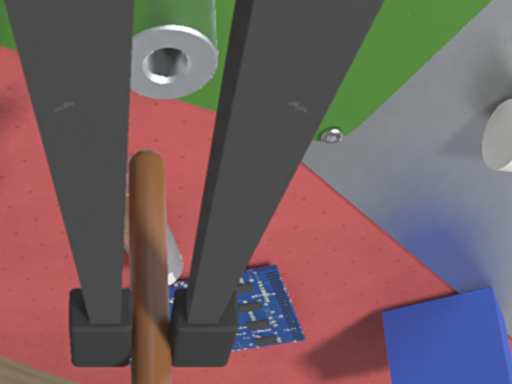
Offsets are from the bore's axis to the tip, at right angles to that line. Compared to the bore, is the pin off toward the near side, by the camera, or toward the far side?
Toward the far side, 1.8 mm.

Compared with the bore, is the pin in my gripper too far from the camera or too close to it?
It's too far from the camera.

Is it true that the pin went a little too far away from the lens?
Yes

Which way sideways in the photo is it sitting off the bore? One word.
left

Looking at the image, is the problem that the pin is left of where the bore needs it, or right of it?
It's left of it.
